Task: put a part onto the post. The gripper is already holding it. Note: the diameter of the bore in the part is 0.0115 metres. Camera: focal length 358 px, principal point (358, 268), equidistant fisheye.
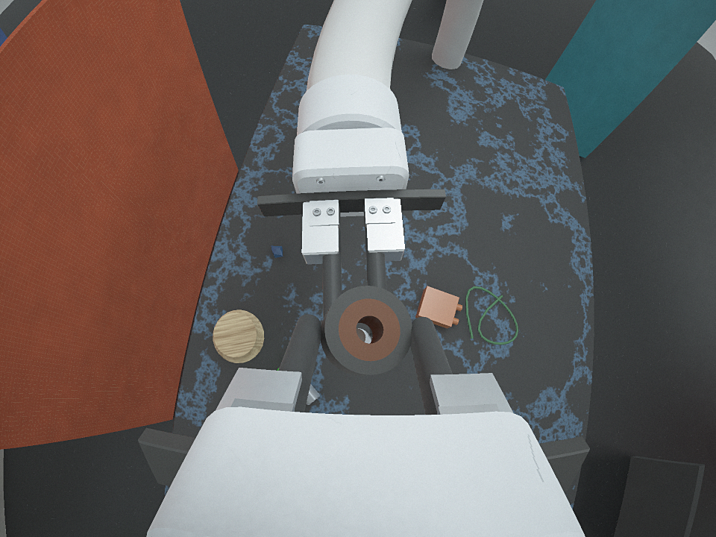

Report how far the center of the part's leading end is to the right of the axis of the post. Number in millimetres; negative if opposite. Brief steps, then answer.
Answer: Leading end at (360, 335), post at (356, 337)
Gap along the axis ≈ 6.5 mm
Pushed straight on, it lands at (360, 337)
Its miss has a component of 3.9 px right
Scale that way ≈ 2.12 px/mm
Offset = 3.9 / 2.12 = 1.8 mm
So: 1.8

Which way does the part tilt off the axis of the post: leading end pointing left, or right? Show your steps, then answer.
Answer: Leading end at (360, 335)
10 mm back along its center line: (365, 332)
If it were straight, that would be at (360, 332)
The difference has a component of 4.9 px right
At about 2.34 px/mm, that's 4.9 / 2.34 = 2.1 mm
Its tail end leans asin(2.1 / 10) = 12° that way, so its leading end points left
So: left

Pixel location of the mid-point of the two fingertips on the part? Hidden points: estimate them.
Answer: (365, 330)

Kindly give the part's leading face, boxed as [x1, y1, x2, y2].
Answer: [320, 296, 398, 375]

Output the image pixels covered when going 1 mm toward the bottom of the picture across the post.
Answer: 2.1

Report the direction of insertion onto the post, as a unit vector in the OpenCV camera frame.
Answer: [0.00, 0.30, 0.95]

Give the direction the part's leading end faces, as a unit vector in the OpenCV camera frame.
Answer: [-0.21, 0.31, 0.93]

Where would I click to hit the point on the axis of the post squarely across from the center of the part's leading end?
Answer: (356, 335)
